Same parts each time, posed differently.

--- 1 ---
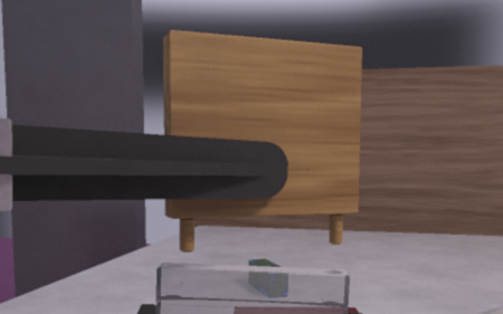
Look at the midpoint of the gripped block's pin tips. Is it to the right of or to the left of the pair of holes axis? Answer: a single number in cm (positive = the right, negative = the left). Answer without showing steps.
0.32
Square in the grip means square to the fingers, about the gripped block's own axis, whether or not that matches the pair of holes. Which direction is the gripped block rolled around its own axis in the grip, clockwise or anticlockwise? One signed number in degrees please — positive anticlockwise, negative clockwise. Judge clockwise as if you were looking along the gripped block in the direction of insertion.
-11
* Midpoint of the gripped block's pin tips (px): (265, 247)

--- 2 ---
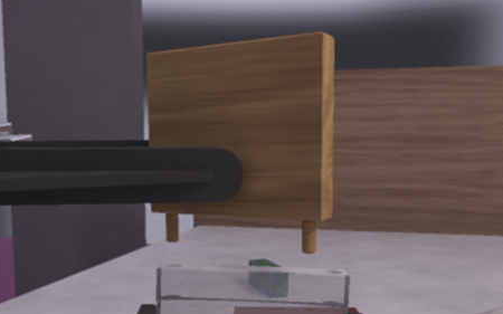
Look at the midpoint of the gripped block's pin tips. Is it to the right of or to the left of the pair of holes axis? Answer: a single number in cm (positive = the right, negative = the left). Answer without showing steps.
-0.52
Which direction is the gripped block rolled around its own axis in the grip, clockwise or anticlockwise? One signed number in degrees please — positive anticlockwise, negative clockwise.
-28
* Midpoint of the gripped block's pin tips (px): (236, 247)

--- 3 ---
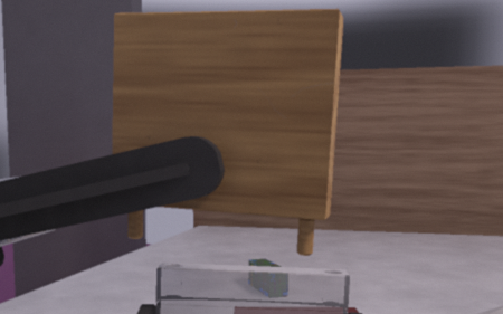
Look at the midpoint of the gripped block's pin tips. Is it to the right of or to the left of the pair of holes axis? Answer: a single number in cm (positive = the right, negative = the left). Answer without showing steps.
-1.04
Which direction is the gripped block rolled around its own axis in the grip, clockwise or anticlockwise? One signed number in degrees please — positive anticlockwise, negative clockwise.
-1
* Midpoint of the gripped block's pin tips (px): (216, 246)

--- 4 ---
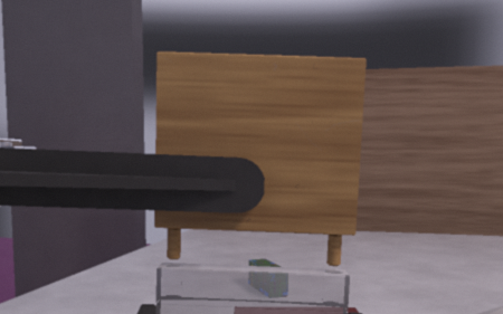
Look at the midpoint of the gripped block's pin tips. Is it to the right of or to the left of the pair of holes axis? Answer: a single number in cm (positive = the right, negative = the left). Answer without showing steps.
0.00
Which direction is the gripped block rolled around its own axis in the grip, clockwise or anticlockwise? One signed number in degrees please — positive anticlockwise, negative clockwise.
0
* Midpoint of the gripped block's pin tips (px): (253, 262)

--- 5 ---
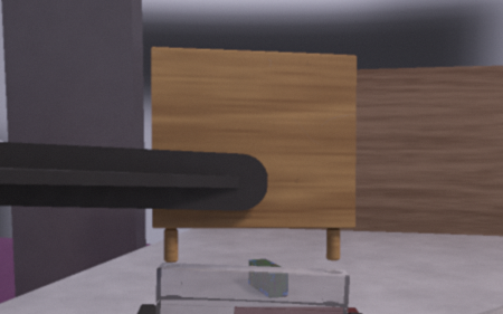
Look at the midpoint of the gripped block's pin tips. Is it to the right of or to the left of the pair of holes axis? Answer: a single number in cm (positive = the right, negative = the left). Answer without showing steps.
0.01
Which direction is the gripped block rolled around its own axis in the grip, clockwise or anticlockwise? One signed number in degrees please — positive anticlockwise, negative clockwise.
-2
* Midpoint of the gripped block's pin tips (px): (253, 261)

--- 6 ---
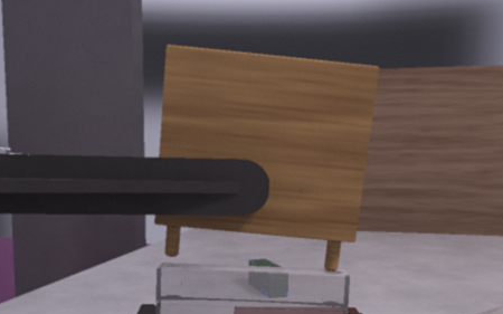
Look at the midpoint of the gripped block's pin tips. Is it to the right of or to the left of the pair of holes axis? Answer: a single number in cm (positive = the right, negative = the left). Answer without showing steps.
-0.05
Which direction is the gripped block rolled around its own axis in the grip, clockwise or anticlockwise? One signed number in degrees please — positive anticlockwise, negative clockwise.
0
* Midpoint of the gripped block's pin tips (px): (251, 262)

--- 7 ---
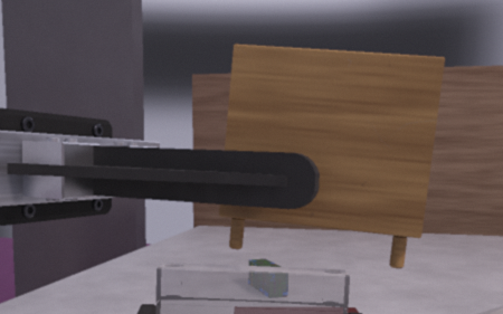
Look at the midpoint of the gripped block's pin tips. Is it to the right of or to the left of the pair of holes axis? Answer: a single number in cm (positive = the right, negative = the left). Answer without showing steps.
1.76
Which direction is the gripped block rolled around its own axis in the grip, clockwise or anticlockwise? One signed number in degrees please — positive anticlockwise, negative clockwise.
17
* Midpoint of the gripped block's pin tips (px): (314, 258)

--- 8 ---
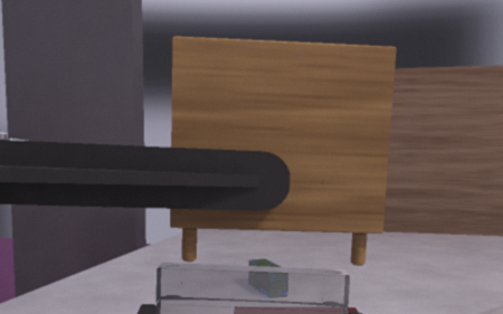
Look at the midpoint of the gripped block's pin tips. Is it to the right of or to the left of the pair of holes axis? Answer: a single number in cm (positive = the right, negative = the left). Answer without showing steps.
0.59
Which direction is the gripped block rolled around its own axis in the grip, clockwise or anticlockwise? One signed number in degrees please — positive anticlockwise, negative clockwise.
0
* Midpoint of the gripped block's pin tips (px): (274, 262)
